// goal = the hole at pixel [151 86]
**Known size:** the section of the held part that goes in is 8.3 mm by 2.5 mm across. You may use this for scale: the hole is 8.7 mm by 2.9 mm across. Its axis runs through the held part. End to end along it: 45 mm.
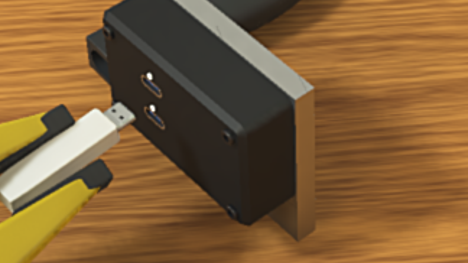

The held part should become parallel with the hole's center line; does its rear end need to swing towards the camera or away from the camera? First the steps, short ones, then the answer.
If it were straight, the held part would be seen about 68° from end-on
It's seen about 73° from end-on
Its rear end leans 73 - 68 = 5° away from the camera, so its leading end points towards the camera
So: towards
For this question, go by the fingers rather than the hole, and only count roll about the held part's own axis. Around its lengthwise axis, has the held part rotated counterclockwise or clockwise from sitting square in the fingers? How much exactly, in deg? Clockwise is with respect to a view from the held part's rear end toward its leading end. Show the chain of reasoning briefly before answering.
Across its leading end, its midline runs from (119, 103) to (136, 118)
Square in the fingers, that would run from (118, 99) to (136, 121)
So it's rolled about 29° counterclockwise
So: 29 degrees counterclockwise
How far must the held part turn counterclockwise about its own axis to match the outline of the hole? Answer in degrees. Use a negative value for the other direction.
-1
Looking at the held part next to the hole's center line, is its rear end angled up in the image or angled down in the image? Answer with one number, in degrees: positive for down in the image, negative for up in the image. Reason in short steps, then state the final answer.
Leading end at (127, 110)
30 mm back along its center line: (44, 169)
If it were straight, that would be at (42, 162)
The difference has a component of 7.1 px down in the image
At about 3.52 px/mm, that's 7.1 / 3.52 = 2.0 mm
Its rear end leans asin(2.0 / 30) = 4° that way, so its leading end points up in the image
So: 4
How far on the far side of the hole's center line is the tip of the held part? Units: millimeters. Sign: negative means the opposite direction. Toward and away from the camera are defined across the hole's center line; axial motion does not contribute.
-9.7
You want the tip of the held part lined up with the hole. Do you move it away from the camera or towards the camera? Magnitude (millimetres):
9.7 mm away
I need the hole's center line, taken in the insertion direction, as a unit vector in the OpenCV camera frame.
[0.75, -0.44, 0.49]
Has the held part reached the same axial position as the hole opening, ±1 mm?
no
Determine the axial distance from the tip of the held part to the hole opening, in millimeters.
14.5
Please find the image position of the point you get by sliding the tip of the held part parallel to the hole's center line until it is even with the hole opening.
(166, 86)
